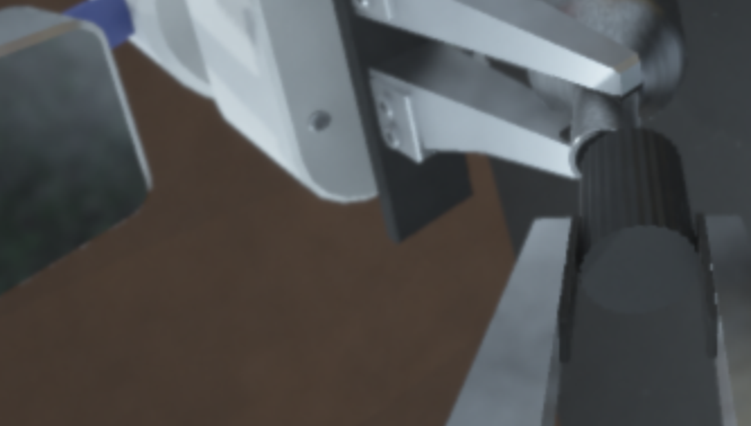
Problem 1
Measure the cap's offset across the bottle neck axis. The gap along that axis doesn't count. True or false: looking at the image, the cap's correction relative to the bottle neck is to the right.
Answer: False

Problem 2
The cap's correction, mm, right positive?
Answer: -4 mm

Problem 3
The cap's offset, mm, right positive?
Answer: 4 mm

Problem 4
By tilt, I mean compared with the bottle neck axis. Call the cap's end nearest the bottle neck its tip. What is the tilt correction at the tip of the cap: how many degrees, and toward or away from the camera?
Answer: 4° away from the camera

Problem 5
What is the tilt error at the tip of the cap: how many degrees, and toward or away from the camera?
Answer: 4° toward the camera

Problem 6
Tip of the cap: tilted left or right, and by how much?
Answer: Left by 3°

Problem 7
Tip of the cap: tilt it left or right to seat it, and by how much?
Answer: Right by 3°

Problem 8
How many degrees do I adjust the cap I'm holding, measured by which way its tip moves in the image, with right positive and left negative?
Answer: 3°
